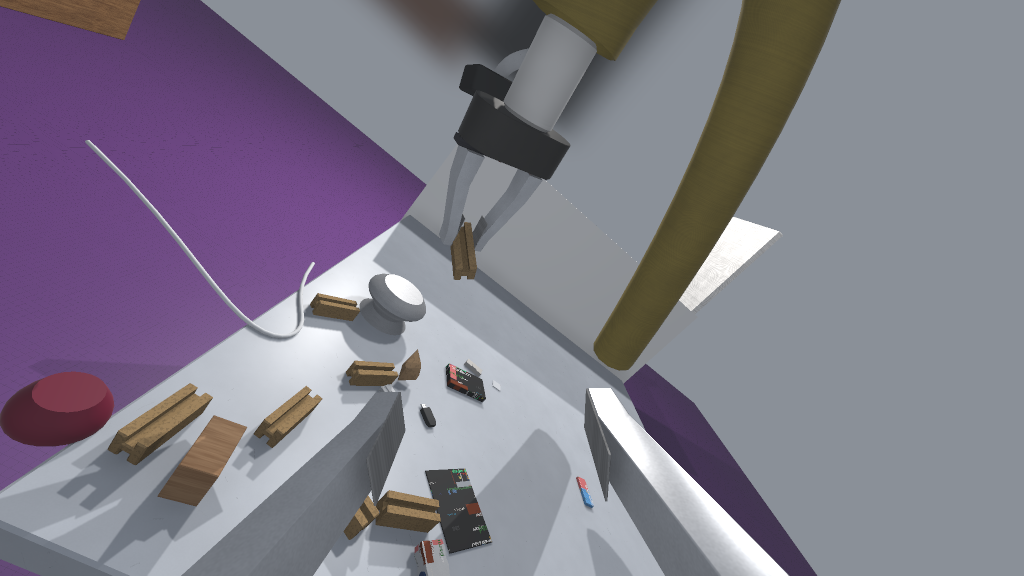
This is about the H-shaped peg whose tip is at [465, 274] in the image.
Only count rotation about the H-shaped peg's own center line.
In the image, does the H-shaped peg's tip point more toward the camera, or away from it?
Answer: Toward
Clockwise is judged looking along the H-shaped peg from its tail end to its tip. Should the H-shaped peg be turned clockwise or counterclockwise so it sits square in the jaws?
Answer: Counterclockwise
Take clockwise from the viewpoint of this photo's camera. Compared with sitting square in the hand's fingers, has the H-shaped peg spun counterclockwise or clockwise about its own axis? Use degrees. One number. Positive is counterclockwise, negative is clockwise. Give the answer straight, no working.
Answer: +23
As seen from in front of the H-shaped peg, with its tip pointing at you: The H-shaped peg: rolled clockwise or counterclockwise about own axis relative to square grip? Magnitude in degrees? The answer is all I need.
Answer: 23 deg counterclockwise
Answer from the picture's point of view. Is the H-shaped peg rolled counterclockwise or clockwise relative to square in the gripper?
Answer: Counterclockwise
